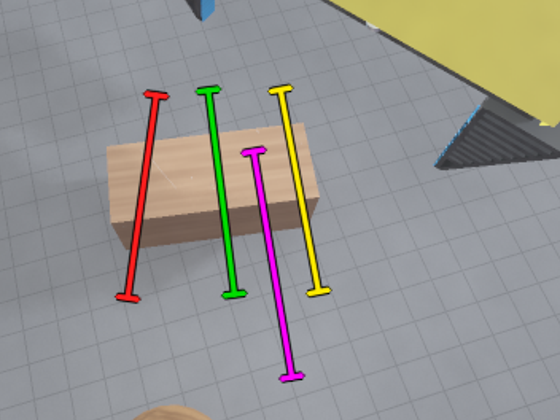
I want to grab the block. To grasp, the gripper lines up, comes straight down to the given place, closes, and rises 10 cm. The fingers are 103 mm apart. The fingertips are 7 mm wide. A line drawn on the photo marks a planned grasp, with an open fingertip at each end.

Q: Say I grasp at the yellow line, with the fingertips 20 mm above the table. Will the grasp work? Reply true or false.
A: true
